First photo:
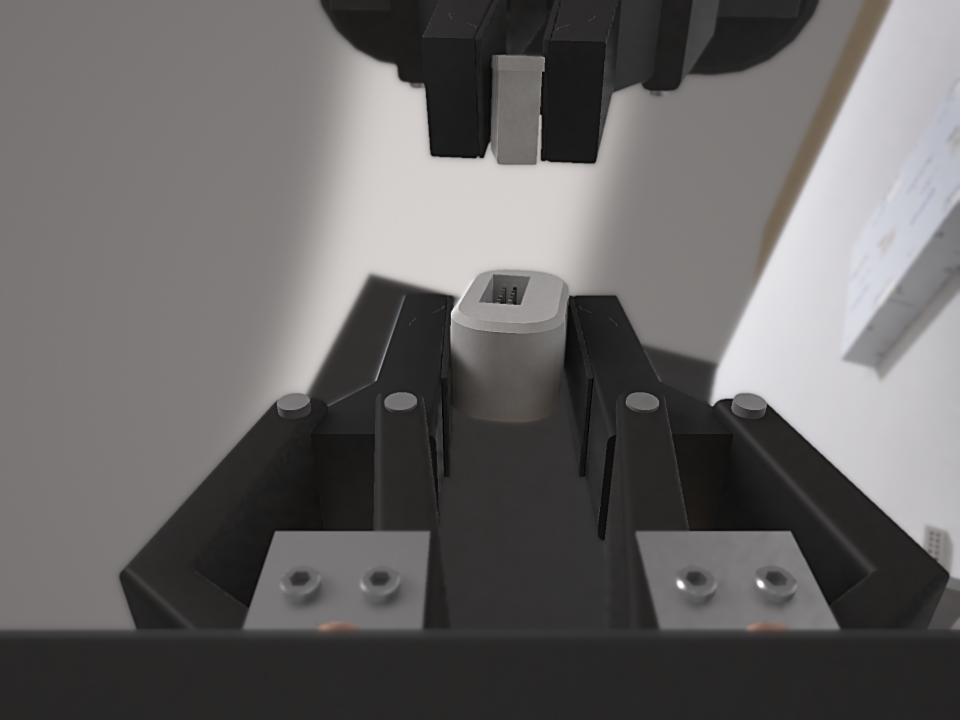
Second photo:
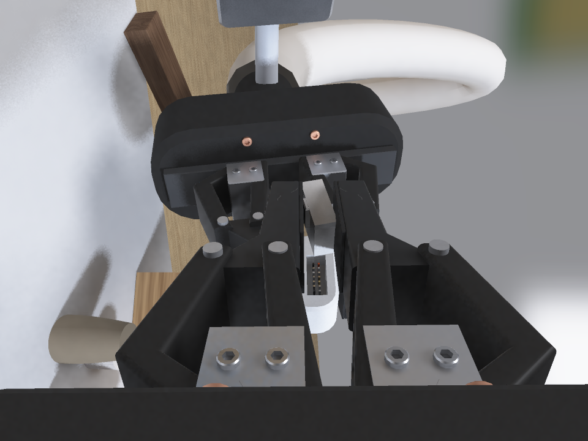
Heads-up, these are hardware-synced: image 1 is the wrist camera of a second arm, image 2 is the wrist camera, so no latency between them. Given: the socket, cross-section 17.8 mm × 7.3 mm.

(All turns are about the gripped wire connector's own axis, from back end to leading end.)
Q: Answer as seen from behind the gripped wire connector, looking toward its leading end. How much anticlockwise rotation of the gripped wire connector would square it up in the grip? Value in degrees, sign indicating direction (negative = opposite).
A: -12
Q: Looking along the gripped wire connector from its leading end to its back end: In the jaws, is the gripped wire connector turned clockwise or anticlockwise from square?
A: clockwise
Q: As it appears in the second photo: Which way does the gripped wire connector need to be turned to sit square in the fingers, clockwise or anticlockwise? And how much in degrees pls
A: 12° clockwise
